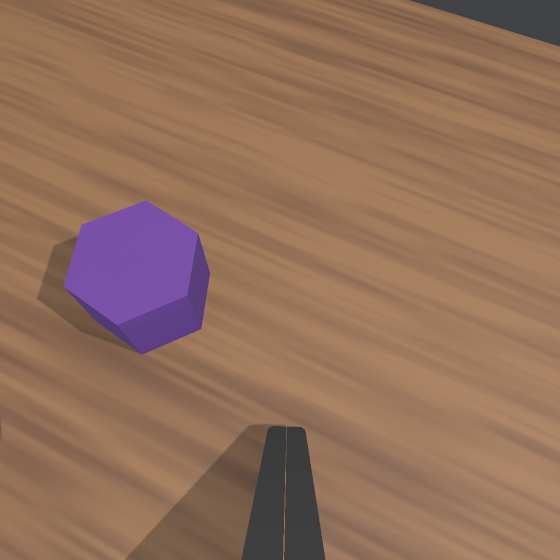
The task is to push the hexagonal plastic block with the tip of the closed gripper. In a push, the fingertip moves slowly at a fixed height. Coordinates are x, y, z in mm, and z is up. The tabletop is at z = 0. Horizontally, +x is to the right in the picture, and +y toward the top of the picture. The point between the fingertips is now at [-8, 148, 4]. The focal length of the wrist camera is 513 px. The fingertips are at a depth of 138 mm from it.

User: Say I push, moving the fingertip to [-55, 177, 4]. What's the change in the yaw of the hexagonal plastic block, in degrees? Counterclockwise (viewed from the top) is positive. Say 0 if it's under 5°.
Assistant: -24

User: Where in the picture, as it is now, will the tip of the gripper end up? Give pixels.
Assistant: [125, 331]

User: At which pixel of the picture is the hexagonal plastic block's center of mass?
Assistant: [144, 279]

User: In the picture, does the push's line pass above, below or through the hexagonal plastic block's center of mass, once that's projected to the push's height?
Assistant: Below it

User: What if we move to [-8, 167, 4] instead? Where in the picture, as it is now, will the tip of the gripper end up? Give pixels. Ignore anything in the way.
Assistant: [286, 361]
